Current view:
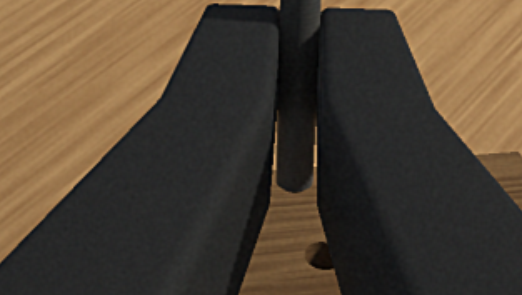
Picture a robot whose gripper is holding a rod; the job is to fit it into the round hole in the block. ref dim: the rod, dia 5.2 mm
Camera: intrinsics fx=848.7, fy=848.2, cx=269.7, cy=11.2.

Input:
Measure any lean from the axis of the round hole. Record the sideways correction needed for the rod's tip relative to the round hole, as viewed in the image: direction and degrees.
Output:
Left, 3°

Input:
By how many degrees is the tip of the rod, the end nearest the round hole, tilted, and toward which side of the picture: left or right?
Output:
3° to the right

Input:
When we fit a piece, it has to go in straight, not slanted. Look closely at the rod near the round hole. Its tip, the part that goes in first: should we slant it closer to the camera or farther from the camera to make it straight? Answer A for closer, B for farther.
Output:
B

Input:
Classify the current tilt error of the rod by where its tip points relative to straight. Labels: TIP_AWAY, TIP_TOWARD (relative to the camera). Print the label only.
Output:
TIP_TOWARD

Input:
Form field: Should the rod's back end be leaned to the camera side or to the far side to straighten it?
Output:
The back end should be leaned 3° to the camera side.

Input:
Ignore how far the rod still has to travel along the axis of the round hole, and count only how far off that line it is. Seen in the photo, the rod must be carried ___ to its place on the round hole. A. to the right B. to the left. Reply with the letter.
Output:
A

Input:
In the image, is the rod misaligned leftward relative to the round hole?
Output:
Yes

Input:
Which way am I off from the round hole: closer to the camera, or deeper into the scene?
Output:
Closer to the camera.

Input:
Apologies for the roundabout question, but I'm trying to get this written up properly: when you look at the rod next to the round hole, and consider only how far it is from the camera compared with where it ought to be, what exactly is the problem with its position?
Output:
It's too close to the camera
